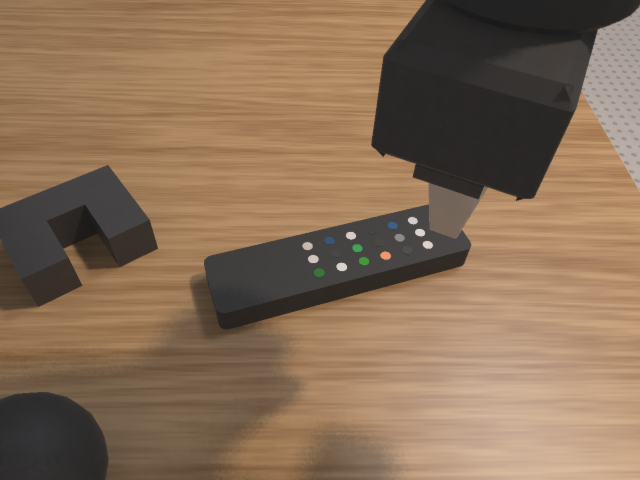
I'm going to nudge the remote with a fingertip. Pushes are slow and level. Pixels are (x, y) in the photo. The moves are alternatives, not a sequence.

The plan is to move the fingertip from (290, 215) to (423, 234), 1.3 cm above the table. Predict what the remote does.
It slides, and turns clockwise by about 15° (seen from above).

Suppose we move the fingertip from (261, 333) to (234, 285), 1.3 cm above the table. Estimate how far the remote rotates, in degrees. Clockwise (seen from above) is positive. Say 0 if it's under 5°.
16

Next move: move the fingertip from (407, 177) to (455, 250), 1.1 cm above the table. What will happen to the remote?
It slides, and turns clockwise by about 25° (seen from above).

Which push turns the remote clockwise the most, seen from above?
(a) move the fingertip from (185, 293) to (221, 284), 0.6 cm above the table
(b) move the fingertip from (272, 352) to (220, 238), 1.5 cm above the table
(b)

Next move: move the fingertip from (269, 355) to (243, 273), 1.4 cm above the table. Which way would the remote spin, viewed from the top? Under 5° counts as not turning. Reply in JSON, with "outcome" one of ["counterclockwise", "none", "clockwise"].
{"outcome": "clockwise"}

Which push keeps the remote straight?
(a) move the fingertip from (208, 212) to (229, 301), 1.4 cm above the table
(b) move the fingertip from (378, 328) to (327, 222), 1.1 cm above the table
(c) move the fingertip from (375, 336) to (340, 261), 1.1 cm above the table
(c)
